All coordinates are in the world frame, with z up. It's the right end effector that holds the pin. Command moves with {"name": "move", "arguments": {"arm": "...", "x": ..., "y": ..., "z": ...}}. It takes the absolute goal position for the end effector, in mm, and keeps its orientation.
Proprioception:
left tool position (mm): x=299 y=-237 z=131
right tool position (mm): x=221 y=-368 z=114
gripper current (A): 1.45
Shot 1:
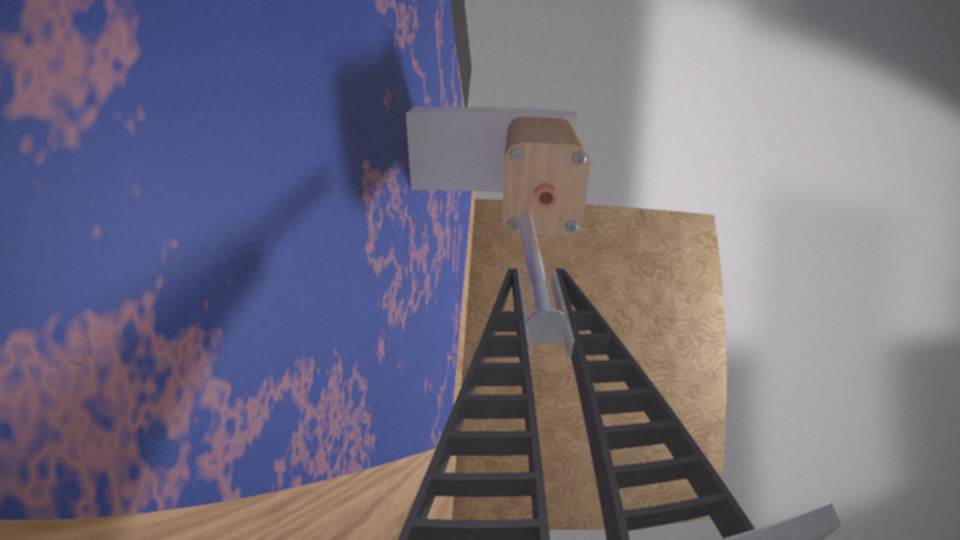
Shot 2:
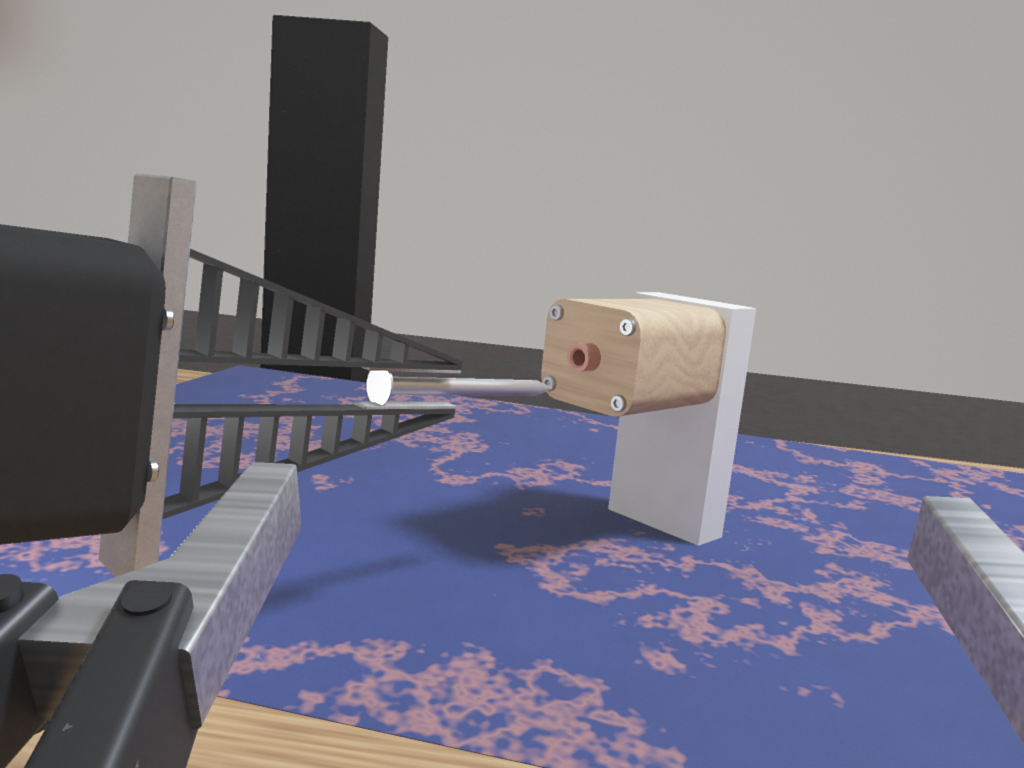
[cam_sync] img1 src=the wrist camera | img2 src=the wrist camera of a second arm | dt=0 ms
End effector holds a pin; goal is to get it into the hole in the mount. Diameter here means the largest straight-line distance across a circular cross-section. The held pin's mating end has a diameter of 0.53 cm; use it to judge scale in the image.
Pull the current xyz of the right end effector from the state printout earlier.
x=221 y=-368 z=114
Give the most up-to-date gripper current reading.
1.45 A
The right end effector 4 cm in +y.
{"name": "move", "arguments": {"arm": "right", "x": 221, "y": -328, "z": 114}}
